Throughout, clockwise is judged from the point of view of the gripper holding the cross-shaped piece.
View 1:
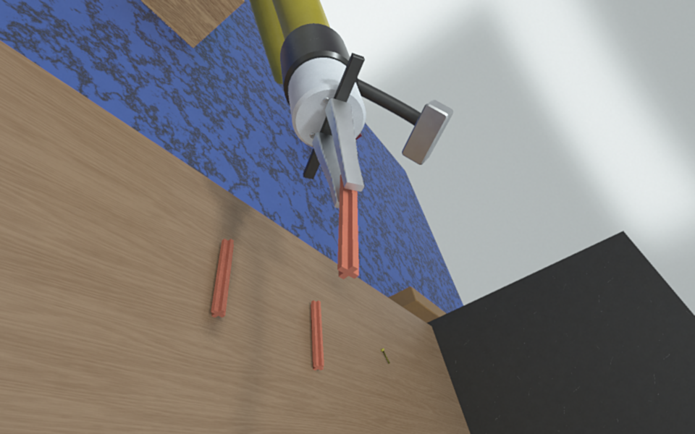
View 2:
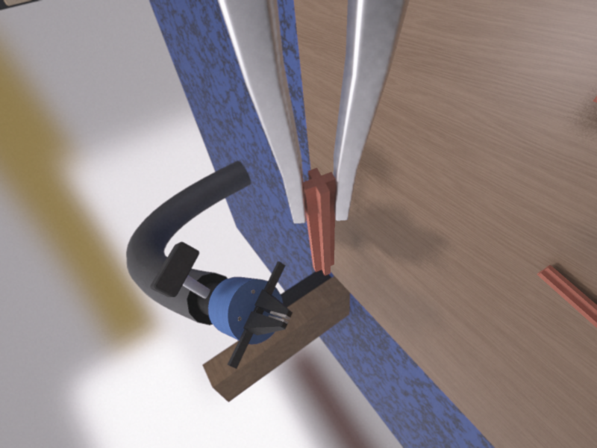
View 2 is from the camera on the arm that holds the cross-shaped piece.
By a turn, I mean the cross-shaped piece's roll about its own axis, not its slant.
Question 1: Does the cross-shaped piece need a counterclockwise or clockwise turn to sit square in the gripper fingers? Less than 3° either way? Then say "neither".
clockwise
